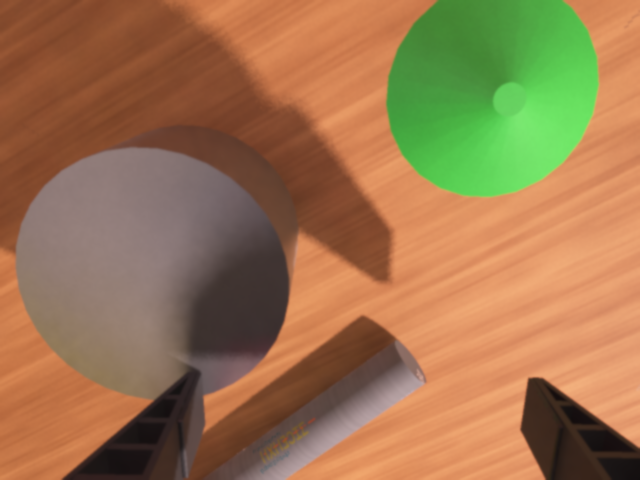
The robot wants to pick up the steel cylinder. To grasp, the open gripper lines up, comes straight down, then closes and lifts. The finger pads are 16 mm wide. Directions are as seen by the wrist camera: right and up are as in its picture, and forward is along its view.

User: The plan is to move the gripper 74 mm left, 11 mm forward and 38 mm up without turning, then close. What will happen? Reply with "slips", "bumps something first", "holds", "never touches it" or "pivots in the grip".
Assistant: bumps something first
